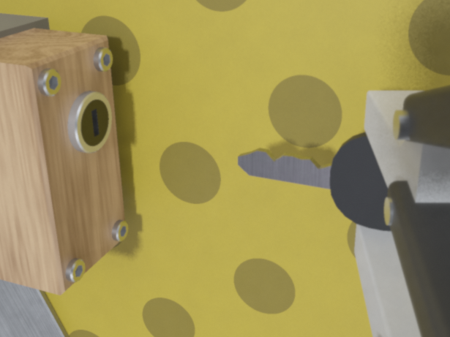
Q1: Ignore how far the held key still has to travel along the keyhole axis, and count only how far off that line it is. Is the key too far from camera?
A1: No
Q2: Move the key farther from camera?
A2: Yes
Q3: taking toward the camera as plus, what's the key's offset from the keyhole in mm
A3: +1.5 mm
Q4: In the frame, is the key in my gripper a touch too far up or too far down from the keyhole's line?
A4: down
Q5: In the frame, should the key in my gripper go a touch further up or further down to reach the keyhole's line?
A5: up
